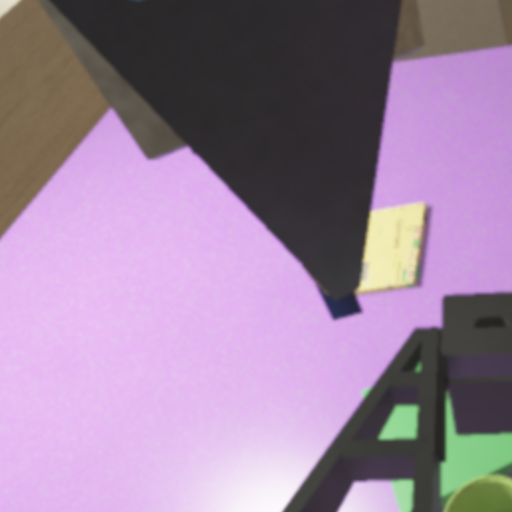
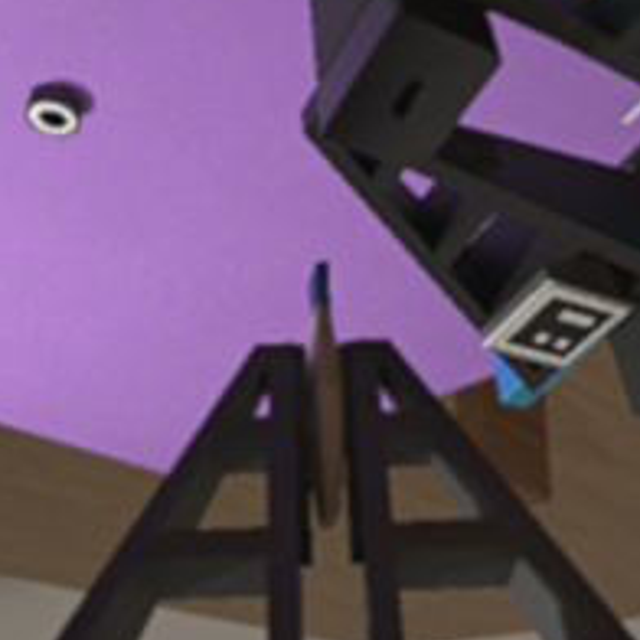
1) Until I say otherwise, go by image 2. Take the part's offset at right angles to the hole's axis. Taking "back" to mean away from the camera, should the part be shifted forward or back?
forward

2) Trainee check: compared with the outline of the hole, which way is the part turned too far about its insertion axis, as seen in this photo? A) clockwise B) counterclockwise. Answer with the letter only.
B

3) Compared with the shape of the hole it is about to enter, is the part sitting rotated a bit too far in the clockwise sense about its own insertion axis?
No

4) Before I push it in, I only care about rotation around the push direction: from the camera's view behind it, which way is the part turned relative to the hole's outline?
Counterclockwise

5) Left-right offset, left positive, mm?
13.6 mm

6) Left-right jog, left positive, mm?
-13.6 mm

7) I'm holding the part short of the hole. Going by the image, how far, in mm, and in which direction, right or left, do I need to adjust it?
13.6 mm, right

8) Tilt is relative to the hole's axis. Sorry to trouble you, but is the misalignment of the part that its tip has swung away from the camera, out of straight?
No

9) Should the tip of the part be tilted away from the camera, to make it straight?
Yes

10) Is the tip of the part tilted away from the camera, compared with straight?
No

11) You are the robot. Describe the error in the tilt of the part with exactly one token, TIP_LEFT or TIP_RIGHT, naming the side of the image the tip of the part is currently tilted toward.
TIP_RIGHT

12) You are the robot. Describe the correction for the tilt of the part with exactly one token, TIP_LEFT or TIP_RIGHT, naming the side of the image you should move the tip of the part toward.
TIP_LEFT

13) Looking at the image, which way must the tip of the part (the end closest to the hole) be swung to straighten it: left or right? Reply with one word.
left
